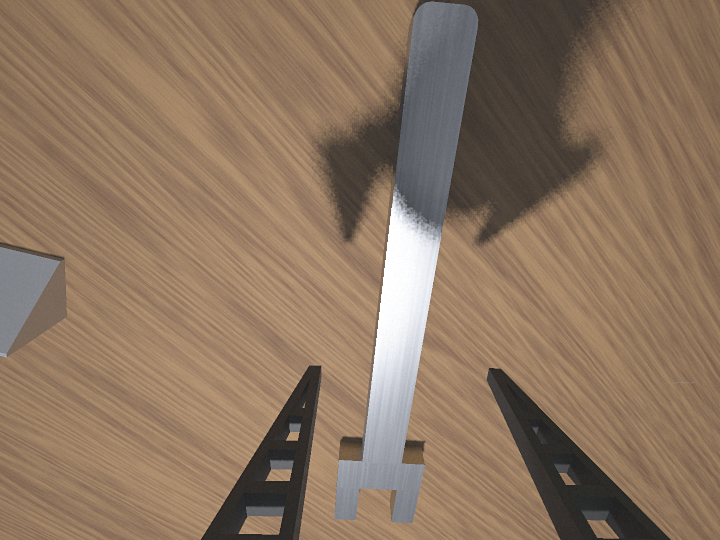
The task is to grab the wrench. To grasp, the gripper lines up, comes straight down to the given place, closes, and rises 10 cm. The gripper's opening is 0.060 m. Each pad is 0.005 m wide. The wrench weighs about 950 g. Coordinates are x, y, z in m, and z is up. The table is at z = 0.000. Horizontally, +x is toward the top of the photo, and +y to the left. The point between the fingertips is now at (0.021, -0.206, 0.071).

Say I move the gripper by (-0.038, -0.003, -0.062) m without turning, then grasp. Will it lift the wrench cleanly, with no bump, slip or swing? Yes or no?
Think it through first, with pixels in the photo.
Open fingertips: (341, 354) and (448, 356)
Their height above the table: 0.009 m
Way in: clear.
The fingers overlap it by 0.005 m from their tips.
Width at the pads: 0.024 m
Once gripped, the pads press on it head-on.
Weight: about 950 g
Center of mass: (395, 353), 0.001 m horizontally from the middle of where it's gripped
The pads can hold that.
Answer: Yes

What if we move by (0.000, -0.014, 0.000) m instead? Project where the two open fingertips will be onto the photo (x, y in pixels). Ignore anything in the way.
(361, 371) and (527, 374)

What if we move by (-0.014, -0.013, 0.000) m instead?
(357, 400) and (516, 403)
